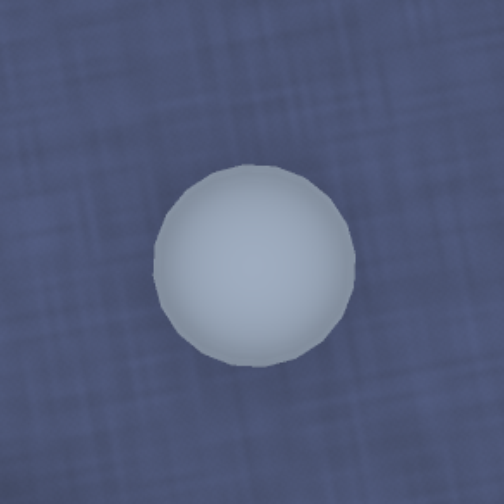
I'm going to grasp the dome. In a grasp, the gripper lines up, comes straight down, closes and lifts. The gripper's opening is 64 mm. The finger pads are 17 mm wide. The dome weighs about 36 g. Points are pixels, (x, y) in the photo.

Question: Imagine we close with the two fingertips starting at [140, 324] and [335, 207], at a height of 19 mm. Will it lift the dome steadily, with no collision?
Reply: No.
